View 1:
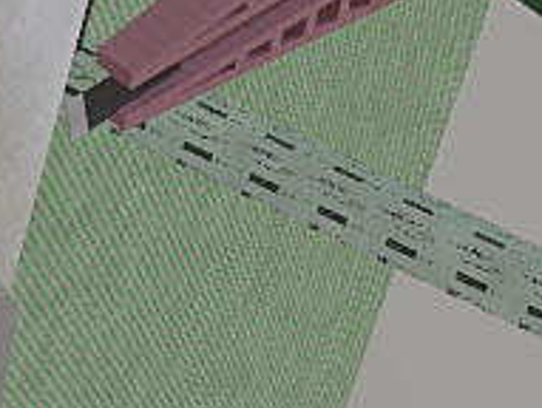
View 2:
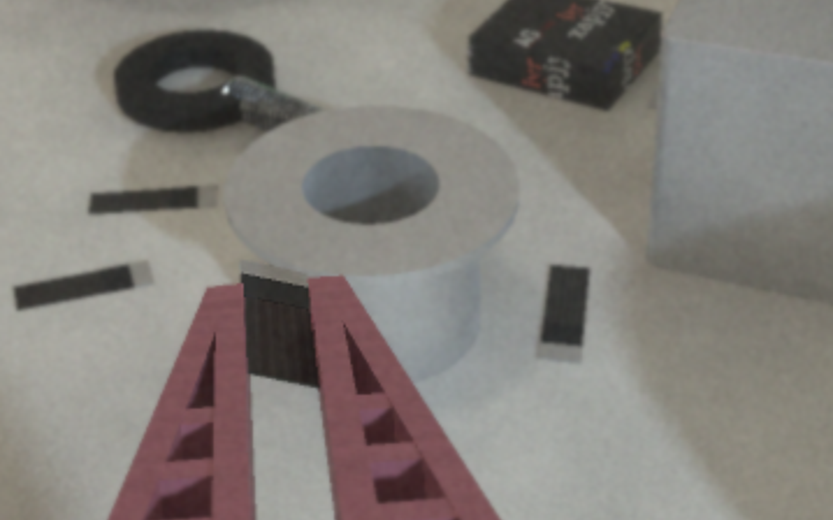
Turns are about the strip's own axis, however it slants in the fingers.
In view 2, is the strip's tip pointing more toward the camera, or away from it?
Away
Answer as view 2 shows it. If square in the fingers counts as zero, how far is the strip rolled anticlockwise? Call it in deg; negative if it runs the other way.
-18
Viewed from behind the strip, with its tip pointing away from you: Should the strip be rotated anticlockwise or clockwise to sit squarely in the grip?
Anticlockwise
